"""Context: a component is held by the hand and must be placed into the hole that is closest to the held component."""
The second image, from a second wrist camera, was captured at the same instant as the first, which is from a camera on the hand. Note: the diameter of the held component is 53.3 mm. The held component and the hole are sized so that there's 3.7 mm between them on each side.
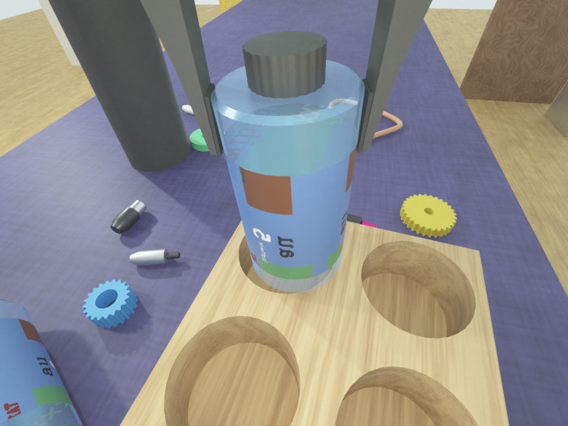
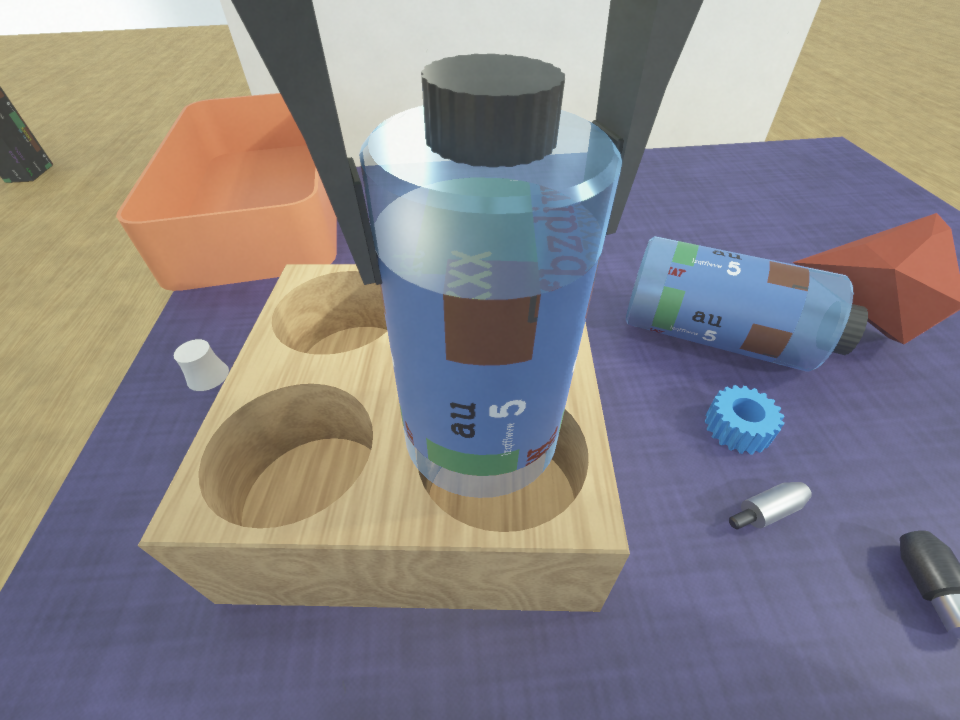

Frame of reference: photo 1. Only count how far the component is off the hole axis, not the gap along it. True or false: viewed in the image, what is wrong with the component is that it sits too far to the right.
True
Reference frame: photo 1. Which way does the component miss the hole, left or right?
right
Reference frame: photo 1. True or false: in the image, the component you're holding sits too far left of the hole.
False
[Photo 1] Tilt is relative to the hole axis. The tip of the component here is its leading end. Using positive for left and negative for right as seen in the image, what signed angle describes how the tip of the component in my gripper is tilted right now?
-2°
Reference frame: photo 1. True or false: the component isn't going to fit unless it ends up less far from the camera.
False
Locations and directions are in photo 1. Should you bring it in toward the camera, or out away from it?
Out away from it
